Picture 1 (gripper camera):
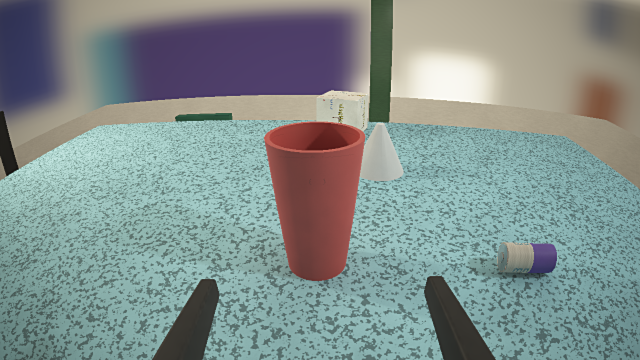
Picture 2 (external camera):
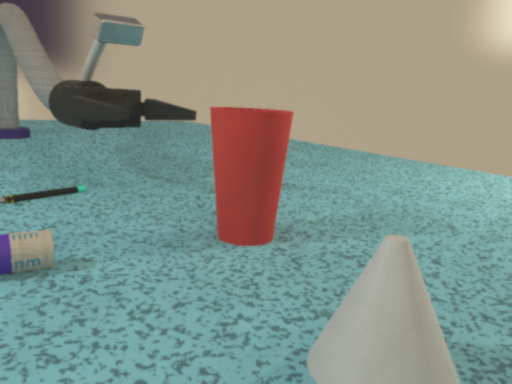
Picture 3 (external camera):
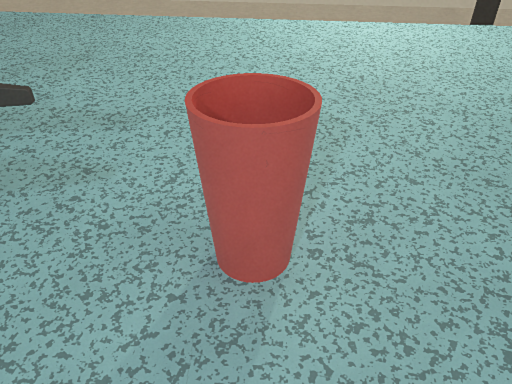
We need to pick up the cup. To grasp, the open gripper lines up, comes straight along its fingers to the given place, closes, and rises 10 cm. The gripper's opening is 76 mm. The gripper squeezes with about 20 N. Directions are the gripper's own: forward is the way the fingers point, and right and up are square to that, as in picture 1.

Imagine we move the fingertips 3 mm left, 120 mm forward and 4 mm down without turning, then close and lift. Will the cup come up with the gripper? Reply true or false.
true

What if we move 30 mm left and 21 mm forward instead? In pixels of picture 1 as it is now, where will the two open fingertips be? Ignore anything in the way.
(166, 249) and (342, 252)

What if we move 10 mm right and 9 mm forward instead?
(247, 271) and (442, 266)

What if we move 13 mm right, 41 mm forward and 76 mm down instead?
(280, 330) and (406, 326)

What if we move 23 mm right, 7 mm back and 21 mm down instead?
(282, 340) and (472, 328)
